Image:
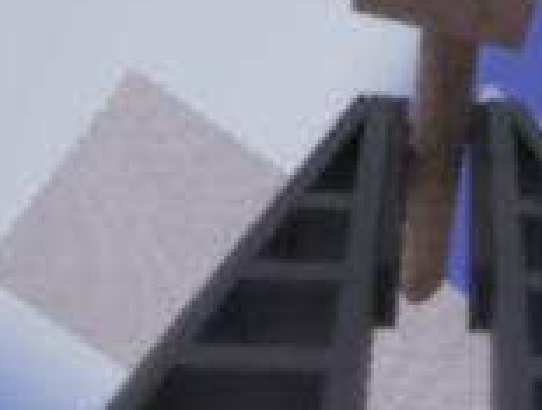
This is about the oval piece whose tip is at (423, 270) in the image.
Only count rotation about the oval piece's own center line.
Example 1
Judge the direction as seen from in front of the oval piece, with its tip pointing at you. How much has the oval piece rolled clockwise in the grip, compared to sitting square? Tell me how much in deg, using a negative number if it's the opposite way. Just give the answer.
-14
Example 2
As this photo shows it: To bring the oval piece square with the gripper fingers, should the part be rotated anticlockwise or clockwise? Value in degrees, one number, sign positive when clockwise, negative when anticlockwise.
-14
